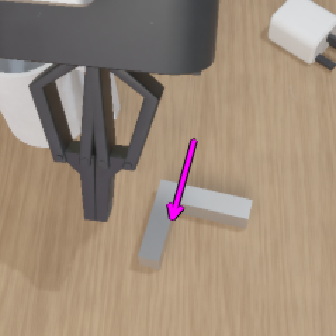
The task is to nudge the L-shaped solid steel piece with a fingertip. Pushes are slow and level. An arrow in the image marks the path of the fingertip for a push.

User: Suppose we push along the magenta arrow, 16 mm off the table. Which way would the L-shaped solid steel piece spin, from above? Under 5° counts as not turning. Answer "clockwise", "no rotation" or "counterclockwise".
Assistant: counterclockwise
